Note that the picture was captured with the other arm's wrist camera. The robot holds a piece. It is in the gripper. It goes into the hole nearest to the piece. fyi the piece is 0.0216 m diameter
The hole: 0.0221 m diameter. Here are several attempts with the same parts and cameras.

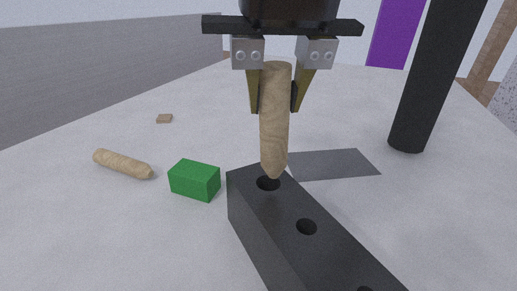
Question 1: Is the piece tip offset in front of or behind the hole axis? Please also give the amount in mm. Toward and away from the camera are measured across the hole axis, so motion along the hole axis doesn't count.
In front, 5.5 mm
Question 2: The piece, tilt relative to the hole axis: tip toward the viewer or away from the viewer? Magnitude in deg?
Away, 4 degrees
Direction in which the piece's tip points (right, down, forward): [0.03, 0.81, 0.58]
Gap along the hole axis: 13.6 mm

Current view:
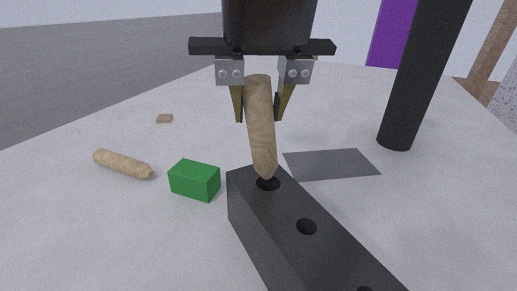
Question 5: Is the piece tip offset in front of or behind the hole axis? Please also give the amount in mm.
Behind, 6.5 mm
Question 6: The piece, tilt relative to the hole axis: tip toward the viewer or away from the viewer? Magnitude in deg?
Away, 6 degrees
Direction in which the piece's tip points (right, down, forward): [0.11, 0.79, 0.60]
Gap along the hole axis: 2.5 mm
